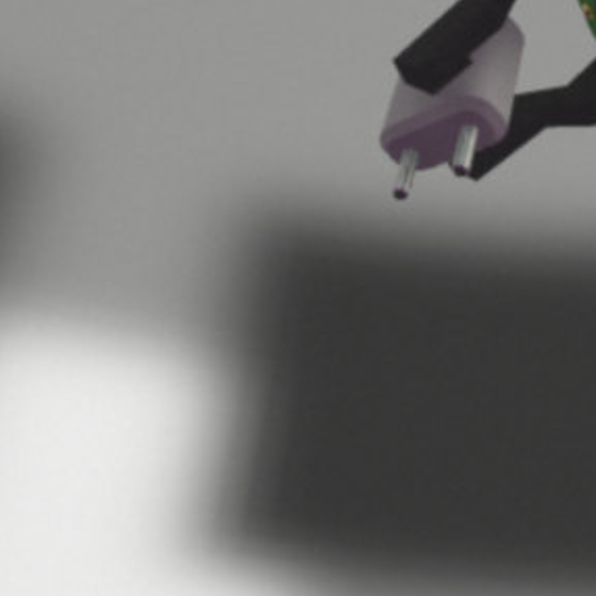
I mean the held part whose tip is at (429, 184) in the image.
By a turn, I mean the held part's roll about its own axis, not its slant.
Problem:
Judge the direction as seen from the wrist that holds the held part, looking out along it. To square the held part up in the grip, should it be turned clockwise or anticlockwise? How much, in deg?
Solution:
12° anticlockwise
